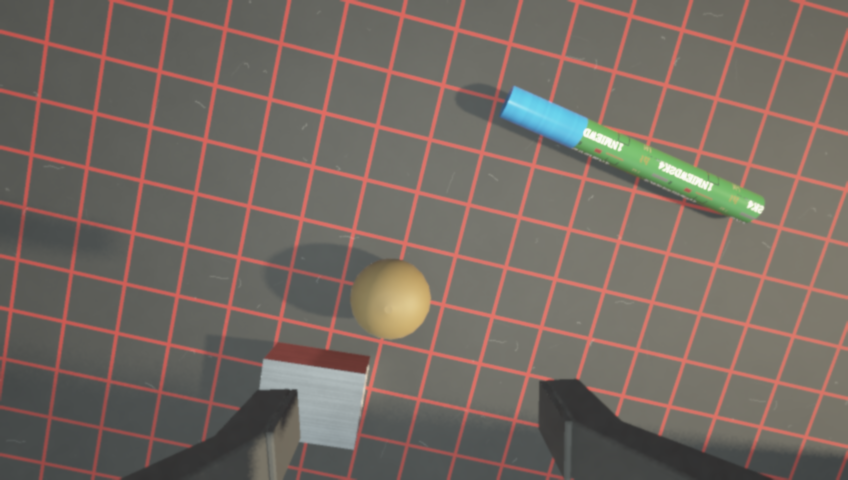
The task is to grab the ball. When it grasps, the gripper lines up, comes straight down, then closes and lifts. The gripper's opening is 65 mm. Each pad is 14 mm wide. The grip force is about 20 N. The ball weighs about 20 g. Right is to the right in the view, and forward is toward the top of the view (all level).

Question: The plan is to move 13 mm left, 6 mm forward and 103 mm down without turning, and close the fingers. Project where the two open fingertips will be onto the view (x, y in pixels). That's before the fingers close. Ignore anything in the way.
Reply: (324, 295) and (455, 291)

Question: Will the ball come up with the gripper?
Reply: Yes

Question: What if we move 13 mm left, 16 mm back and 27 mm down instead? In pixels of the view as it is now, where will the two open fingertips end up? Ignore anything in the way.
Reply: (283, 415) and (477, 408)
